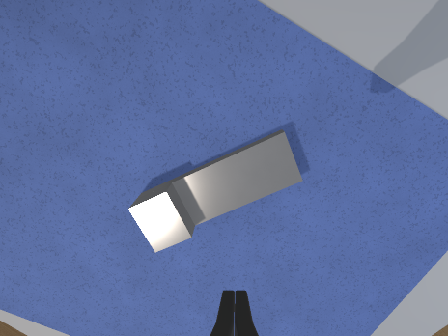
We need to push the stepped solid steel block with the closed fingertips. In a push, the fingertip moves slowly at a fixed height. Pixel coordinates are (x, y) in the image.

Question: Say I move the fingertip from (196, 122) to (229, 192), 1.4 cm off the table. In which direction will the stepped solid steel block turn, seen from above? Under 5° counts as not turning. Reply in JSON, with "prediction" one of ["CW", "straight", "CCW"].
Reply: {"prediction": "CW"}
